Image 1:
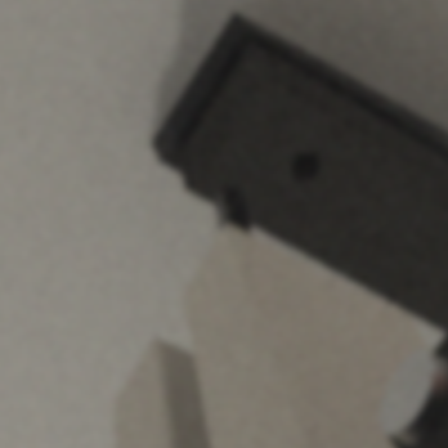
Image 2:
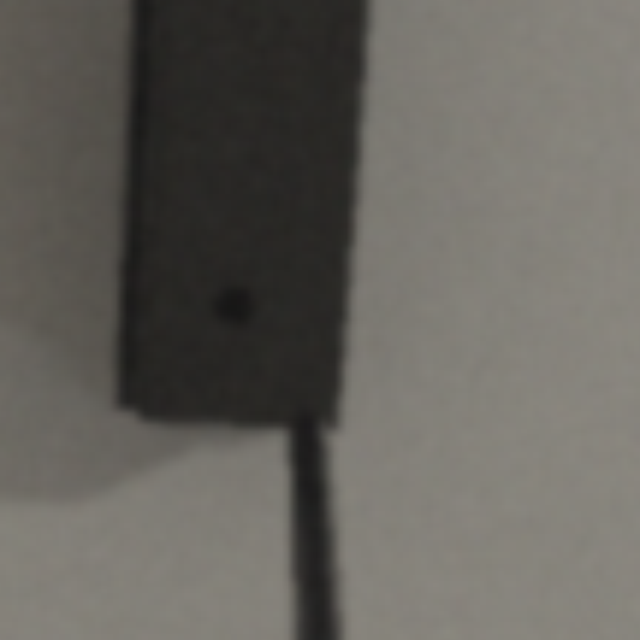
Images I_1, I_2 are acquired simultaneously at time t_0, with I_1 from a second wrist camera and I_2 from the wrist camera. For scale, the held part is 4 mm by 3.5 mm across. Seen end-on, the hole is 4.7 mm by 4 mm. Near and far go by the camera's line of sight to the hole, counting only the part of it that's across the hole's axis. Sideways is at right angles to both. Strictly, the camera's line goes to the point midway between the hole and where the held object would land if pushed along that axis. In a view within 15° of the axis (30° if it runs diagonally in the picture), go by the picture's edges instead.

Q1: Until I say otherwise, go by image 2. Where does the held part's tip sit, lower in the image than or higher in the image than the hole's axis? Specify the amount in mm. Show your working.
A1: Tip at (308, 429), hole at (234, 307)
Gap along the axis ≈ 9.7 mm
Pushed straight in, it lands at (295, 405)
Its miss has a component of 97.6 px down in the image
Scale that way ≈ 9.59 px/mm
Offset = 97.6 / 9.59 = 10.2 mm
Answer: 10.2 mm lower
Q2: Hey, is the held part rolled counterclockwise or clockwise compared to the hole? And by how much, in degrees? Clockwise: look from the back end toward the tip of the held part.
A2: Hard to tell from this view: somewhere between 26 degrees clockwise and 10 degrees counterclockwise. A closer look or another angle would help.
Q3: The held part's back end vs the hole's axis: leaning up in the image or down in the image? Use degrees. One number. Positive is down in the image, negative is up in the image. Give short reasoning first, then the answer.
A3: Tip at (308, 429)
30 mm back along its center line: (315, 575)
If it were straight, that would be at (356, 519)
The difference has a component of 58.3 px down in the image
At about 11.44 px/mm, that's 58.3 / 11.44 = 5.1 mm
Its back end leans asin(5.1 / 30) = 10° that way, so its tip points up in the image
Answer: 10
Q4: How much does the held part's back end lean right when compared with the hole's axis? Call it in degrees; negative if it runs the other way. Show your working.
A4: Tip at (308, 429)
30 mm back along its center line: (315, 575)
If it were straight, that would be at (356, 519)
The difference has a component of 37.1 px left
At about 11.93 px/mm, that's 37.1 / 11.93 = 3.1 mm
Its back end leans asin(3.1 / 30) = 6° that way, so its tip points right
Answer: -6
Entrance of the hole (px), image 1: (306, 166)
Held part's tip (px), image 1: (229, 199)
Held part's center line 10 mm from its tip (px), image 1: (232, 216)
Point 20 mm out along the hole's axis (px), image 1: (334, 222)
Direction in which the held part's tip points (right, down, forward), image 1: [0.08, -0.22, 0.97]
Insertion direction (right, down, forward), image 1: [-0.02, -0.38, 0.92]
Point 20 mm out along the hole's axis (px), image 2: (255, 348)
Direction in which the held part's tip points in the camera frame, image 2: [0.10, -0.51, 0.86]
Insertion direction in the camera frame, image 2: [0.00, -0.36, 0.93]
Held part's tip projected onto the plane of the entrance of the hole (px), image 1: (220, 173)
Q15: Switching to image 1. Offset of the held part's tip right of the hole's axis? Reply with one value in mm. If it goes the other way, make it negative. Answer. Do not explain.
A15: -11.4
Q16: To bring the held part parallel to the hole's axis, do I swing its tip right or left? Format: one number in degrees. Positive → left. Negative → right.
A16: 1
